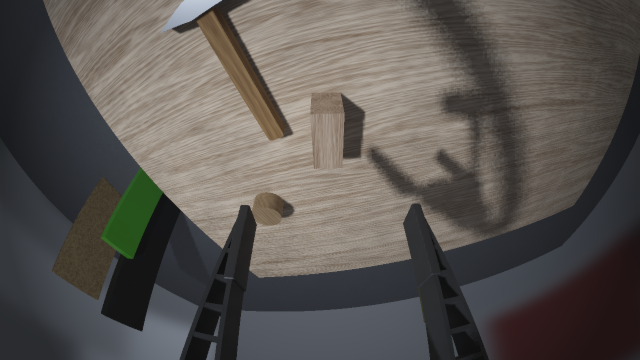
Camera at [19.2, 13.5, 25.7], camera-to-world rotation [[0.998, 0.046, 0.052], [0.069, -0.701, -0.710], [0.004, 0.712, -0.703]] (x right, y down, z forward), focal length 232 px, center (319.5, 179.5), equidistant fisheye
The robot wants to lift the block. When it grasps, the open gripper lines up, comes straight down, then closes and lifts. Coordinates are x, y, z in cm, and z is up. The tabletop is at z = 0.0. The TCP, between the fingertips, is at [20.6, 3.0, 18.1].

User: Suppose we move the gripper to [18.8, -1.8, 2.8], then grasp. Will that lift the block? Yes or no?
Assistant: Yes
